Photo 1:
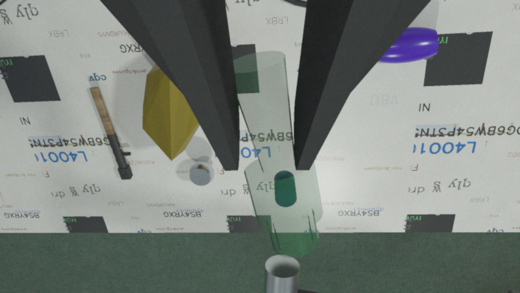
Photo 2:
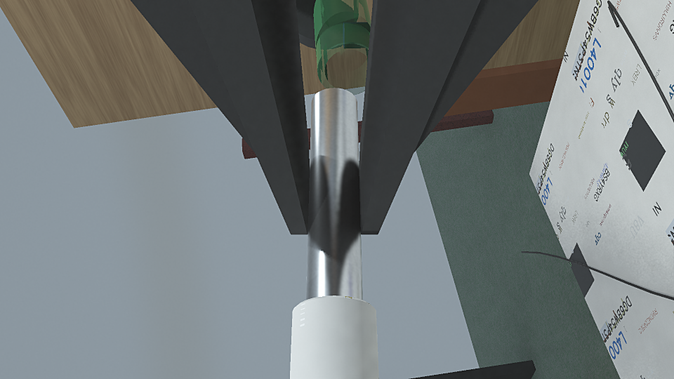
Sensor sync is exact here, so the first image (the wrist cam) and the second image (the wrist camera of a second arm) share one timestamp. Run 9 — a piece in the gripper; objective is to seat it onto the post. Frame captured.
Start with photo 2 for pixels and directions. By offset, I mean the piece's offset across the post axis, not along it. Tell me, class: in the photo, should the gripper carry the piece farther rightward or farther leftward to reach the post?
It should carry it farther leftward.
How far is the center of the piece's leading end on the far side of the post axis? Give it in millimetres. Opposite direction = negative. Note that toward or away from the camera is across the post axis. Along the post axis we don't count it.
-4
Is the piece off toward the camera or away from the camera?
toward the camera
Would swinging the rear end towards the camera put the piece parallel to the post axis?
yes
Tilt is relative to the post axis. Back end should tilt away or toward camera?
toward
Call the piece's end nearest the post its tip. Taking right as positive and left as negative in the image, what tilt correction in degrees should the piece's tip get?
-3°
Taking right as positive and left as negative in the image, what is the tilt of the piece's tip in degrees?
3°
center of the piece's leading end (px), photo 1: (295, 241)
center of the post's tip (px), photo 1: (282, 265)
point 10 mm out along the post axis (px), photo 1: (284, 242)
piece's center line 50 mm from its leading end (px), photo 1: (266, 113)
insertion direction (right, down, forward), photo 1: [-0.03, 0.90, 0.44]
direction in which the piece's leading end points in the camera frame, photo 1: [0.21, 0.86, 0.47]
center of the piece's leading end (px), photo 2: (348, 70)
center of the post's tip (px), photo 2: (334, 103)
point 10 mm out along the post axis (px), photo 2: (334, 75)
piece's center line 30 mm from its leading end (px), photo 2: (341, 17)
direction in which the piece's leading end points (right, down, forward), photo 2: [0.05, 0.69, -0.72]
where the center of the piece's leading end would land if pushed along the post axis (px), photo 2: (348, 92)
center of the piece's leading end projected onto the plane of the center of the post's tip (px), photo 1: (294, 259)
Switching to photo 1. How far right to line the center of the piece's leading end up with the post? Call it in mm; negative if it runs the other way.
-4
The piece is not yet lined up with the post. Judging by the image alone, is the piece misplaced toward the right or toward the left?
Toward the right
